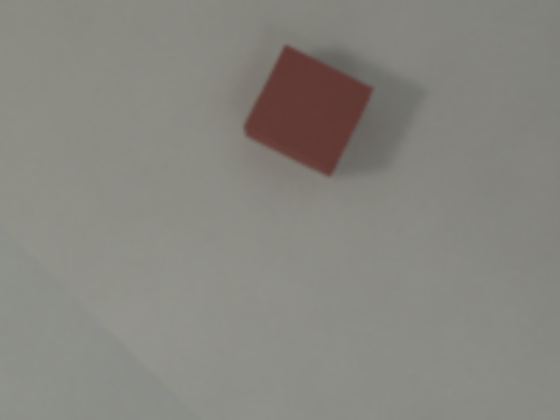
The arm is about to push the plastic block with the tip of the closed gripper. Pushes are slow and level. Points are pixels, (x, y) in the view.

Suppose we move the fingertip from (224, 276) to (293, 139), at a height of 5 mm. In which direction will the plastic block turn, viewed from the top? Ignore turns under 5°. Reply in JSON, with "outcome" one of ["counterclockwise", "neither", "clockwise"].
{"outcome": "neither"}
